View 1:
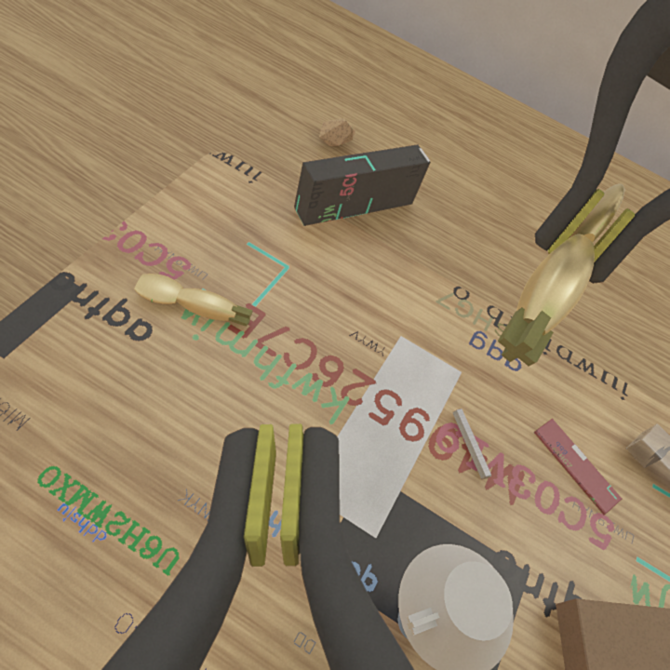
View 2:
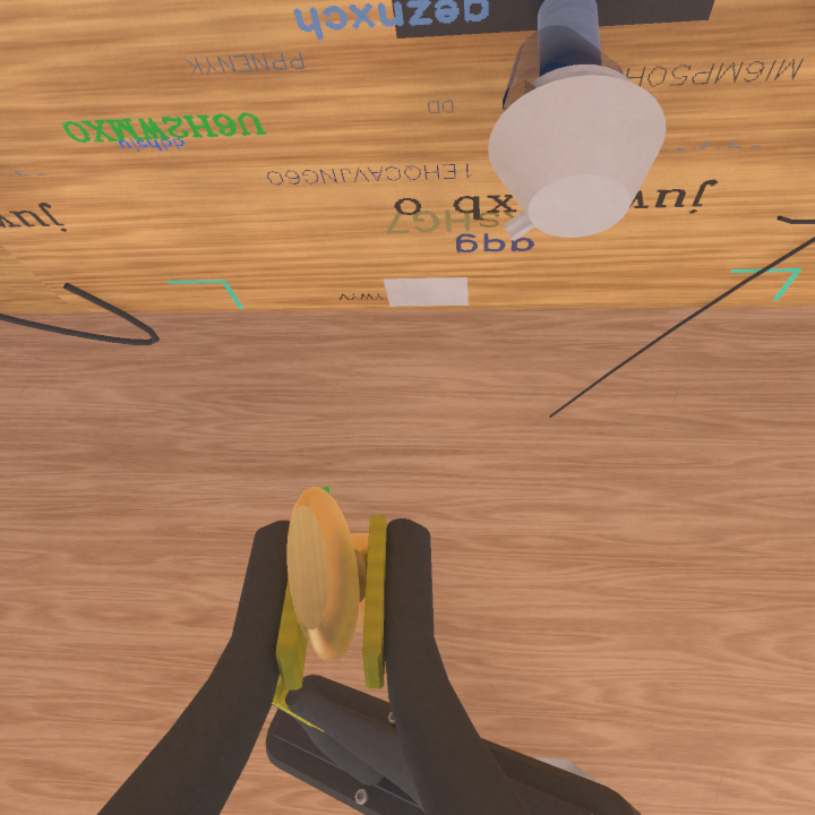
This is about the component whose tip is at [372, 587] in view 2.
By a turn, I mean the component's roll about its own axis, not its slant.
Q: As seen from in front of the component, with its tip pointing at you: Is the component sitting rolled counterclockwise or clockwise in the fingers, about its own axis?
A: Clockwise

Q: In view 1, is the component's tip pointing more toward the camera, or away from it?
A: Toward
